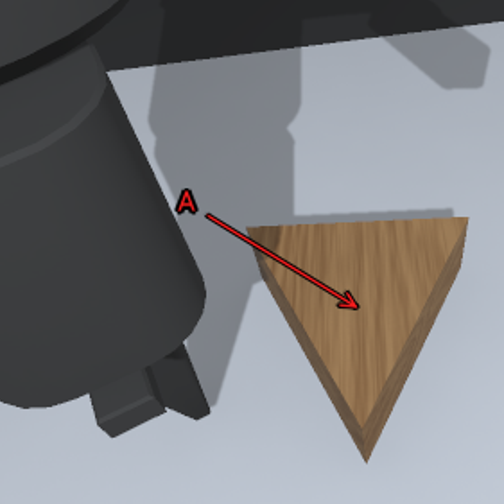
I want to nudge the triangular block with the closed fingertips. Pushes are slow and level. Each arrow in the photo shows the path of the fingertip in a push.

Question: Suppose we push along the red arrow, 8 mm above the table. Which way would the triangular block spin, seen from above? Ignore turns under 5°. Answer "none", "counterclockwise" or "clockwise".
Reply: counterclockwise
